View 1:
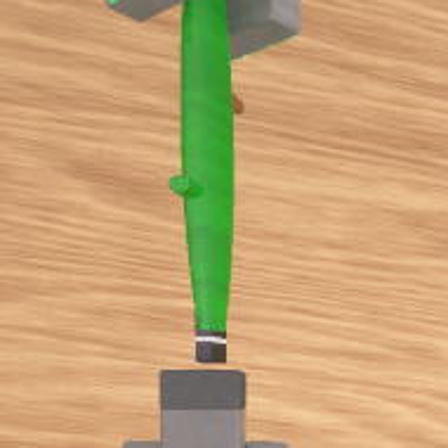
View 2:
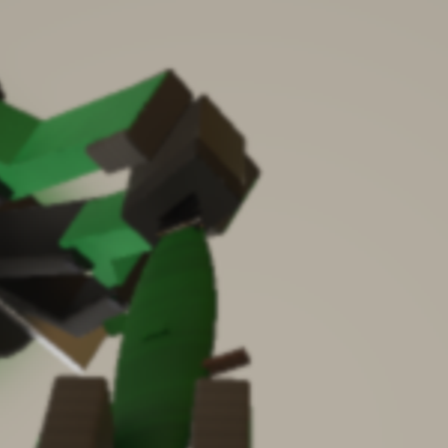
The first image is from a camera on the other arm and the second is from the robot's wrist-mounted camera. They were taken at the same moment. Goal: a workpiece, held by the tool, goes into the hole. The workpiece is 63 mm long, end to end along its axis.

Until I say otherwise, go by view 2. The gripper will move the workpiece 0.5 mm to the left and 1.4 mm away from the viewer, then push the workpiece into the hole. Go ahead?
No. That move goes the wrong way. Turn the workpiece 17° anticlockwise, as seen from its back end. Move the workpiece 0.5 mm to the left and 1.4 mm toward the viewer. Then slide it straight in.
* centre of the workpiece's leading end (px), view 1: [212, 363]
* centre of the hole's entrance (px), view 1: [205, 371]
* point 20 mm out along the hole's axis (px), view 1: [202, 246]
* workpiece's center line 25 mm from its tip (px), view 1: [209, 205]
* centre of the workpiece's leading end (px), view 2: [182, 221]
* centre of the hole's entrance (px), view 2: [180, 210]
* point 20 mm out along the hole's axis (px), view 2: [172, 275]
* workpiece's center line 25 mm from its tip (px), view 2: [171, 305]
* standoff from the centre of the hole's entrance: 1.2 mm
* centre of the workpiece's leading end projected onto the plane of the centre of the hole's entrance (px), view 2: [182, 218]
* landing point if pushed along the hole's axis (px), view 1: [212, 370]
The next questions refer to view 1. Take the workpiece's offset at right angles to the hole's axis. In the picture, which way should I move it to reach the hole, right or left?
left
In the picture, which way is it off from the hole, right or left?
right
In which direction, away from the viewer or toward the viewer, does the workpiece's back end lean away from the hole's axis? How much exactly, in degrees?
0°
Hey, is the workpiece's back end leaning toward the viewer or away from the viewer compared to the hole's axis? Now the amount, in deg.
0°
